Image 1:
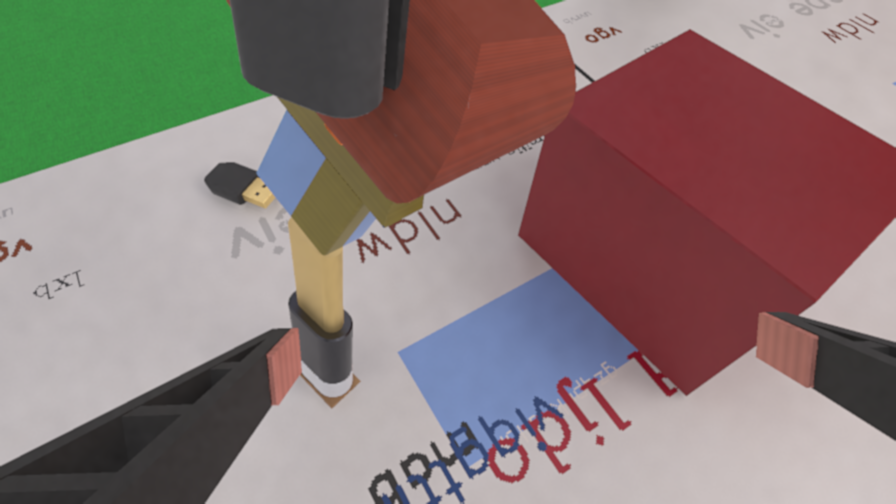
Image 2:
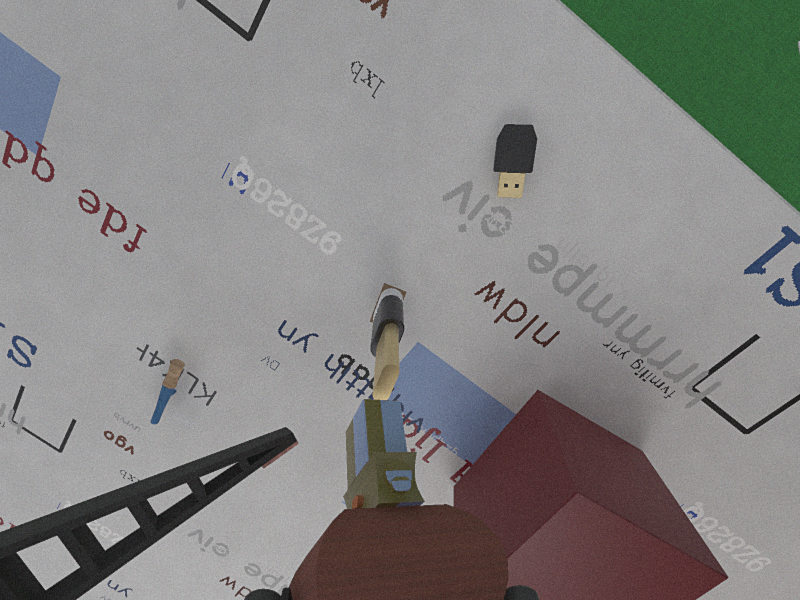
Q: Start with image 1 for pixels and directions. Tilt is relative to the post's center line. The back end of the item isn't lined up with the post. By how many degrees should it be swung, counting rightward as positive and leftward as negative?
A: -23°
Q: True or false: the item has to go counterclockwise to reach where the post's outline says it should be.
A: False.
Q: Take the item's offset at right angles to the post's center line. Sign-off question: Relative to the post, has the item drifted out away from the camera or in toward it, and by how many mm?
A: In toward the camera, 5.7 mm
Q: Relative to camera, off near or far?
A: Near
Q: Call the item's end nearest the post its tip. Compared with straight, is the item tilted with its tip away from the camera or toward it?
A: It's tilted with its tip away from the camera.
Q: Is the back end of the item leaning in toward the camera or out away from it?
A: toward
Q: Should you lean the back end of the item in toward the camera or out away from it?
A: away
